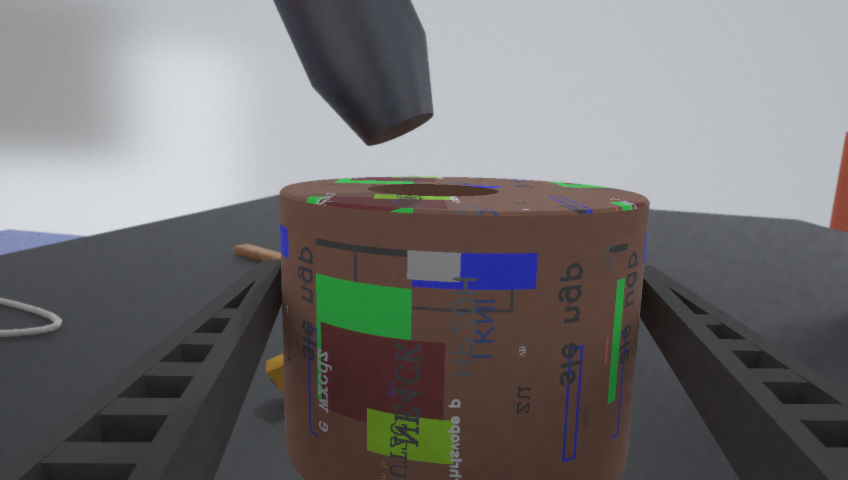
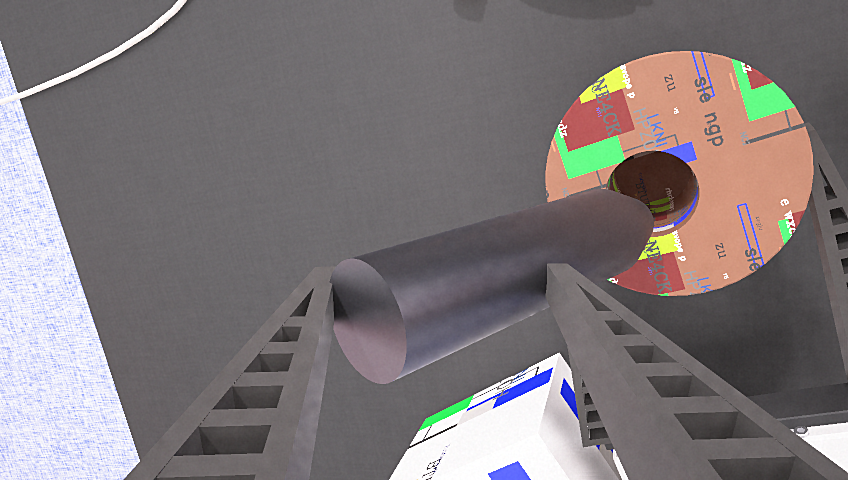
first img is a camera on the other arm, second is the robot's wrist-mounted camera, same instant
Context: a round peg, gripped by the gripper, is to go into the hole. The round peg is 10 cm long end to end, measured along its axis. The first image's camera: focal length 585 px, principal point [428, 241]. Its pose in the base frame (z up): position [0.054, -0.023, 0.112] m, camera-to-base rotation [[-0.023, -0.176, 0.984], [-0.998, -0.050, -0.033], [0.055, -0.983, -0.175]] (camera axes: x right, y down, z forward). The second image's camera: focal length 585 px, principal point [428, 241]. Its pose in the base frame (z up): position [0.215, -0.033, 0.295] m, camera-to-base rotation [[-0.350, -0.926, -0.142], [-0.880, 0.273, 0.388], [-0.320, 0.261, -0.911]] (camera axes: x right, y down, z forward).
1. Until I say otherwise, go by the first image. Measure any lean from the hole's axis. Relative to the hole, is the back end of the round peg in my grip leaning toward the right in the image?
No
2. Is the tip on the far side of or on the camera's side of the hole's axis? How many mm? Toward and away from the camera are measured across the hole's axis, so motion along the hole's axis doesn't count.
Camera's side, 4 mm
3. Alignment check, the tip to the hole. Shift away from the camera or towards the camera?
Away
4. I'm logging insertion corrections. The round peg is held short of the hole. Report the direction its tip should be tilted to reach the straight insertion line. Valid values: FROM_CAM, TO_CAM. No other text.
FROM_CAM
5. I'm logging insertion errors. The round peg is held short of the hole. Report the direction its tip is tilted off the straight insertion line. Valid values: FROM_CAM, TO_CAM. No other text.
TO_CAM
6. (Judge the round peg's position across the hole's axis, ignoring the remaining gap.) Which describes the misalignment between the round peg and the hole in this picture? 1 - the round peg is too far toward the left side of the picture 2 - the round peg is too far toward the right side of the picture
1
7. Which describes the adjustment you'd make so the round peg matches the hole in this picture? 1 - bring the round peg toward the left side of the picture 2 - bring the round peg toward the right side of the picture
2
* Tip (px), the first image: [400, 129]
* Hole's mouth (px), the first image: [433, 189]
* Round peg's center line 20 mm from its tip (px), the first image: [358, 38]
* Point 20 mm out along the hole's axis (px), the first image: [435, 92]
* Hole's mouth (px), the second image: [651, 194]
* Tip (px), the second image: [630, 222]
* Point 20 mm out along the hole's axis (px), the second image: [650, 208]
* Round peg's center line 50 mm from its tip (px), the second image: [526, 260]
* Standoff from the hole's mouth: 12 mm
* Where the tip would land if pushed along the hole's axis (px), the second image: [632, 212]
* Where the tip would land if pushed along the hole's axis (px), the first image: [399, 190]
